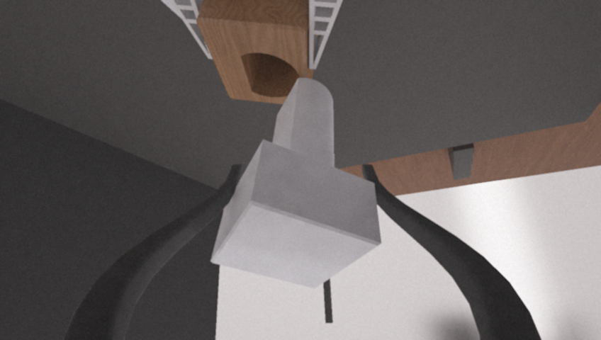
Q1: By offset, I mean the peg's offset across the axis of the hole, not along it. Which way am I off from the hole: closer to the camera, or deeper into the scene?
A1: Deeper into the scene.
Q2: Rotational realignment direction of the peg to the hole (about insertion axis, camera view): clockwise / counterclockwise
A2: counterclockwise
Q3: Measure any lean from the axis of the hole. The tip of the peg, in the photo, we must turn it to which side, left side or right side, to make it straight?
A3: right
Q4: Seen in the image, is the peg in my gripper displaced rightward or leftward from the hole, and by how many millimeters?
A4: Rightward, 25 mm
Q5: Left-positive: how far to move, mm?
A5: 25 mm
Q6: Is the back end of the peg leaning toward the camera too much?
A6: Yes
